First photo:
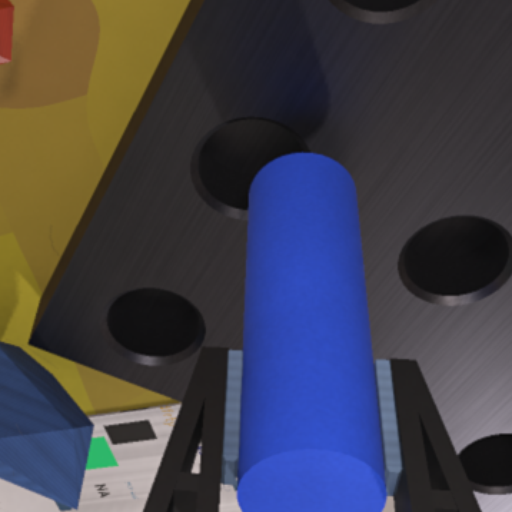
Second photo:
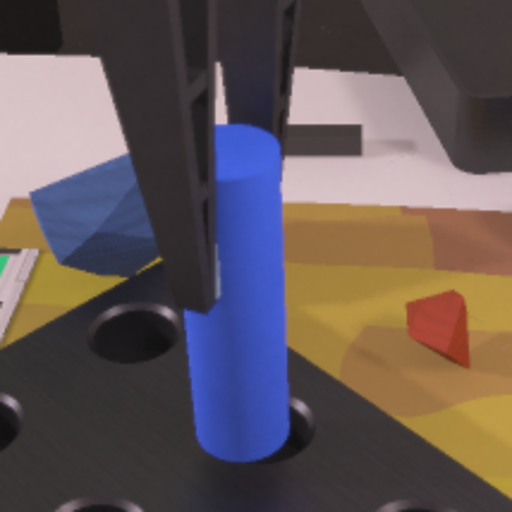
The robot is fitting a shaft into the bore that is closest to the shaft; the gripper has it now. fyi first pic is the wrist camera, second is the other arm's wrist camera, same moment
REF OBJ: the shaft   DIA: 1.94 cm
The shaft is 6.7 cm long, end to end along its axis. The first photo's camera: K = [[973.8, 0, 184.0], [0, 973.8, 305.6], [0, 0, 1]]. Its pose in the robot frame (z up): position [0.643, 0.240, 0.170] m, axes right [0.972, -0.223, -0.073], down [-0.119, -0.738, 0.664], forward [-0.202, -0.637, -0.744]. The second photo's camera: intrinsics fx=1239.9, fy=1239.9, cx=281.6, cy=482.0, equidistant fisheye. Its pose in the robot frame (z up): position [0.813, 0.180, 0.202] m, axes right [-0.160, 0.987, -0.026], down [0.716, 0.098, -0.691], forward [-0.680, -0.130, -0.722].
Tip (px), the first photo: (302, 198)
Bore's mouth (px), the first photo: (251, 170)
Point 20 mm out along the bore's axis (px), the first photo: (249, 235)
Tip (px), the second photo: (242, 428)
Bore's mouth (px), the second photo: (262, 426)
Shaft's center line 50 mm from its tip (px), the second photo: (229, 231)
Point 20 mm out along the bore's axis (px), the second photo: (259, 357)
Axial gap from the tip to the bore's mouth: 7.7 mm
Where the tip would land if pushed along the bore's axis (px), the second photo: (244, 454)
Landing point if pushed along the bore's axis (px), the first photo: (301, 174)

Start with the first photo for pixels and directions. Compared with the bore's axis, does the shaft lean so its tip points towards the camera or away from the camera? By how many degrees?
0°

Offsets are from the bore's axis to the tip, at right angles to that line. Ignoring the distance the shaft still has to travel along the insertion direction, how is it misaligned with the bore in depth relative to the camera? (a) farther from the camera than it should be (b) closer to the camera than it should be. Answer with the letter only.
a
